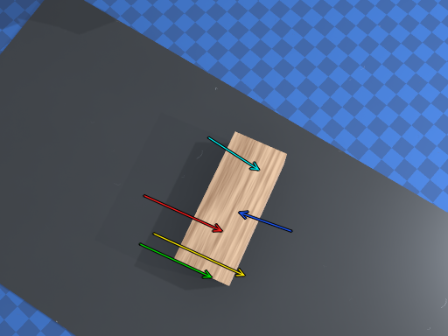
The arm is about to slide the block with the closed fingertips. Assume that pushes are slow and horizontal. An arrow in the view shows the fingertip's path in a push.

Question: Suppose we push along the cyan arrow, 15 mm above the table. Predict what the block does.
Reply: It slides, and turns clockwise by about 30° (seen from above).
